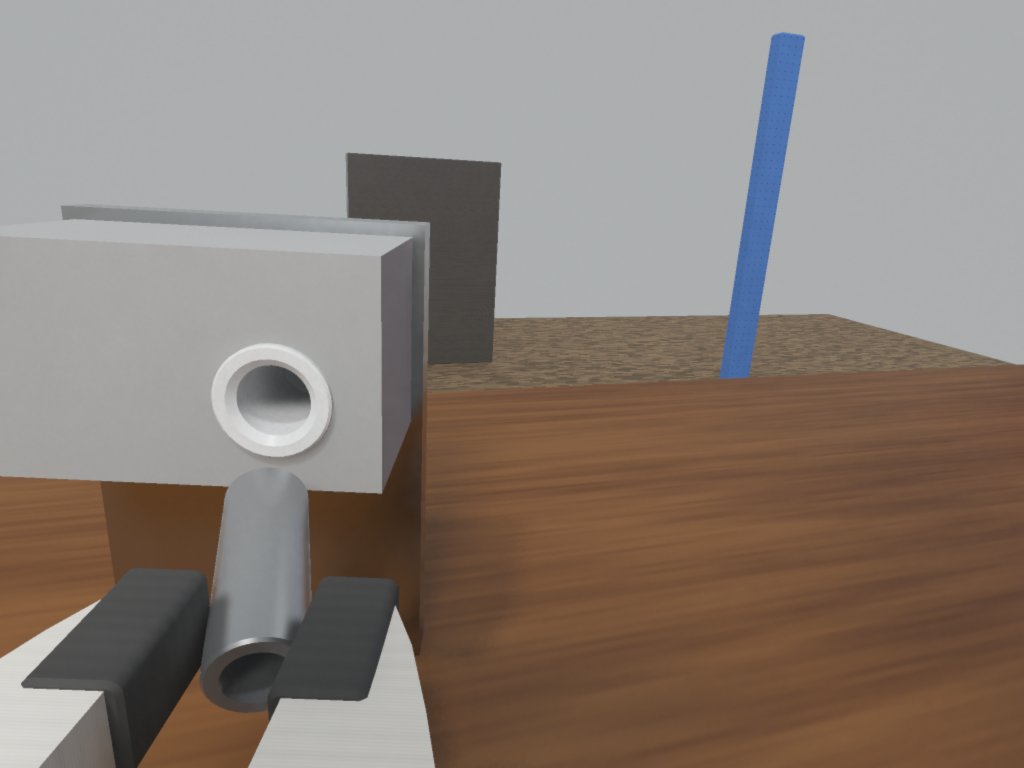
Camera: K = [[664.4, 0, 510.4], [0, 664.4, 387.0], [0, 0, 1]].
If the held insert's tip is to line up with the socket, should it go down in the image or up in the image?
Up
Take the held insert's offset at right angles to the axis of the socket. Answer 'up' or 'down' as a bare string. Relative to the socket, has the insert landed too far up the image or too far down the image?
down
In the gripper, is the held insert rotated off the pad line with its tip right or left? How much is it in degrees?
16.3° left
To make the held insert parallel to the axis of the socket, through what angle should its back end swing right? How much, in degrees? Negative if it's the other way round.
-15.7
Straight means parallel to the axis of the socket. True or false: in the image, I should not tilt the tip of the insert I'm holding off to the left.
True
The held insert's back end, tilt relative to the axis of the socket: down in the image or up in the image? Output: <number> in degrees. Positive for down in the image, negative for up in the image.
11.3
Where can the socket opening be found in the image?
[270, 403]
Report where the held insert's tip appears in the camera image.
[267, 500]
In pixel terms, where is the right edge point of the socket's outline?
[308, 403]
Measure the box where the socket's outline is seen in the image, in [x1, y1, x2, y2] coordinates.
[233, 367, 308, 438]
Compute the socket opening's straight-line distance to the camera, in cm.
10.9 cm
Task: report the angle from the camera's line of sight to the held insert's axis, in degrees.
37.0
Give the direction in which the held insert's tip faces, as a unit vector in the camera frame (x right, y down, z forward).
[-0.28, -0.47, 0.84]
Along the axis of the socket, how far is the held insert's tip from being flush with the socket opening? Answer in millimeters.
10.0 mm
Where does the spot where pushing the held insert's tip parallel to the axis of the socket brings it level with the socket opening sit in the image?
[288, 471]
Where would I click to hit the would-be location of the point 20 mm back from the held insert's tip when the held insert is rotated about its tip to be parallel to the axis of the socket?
[208, 578]
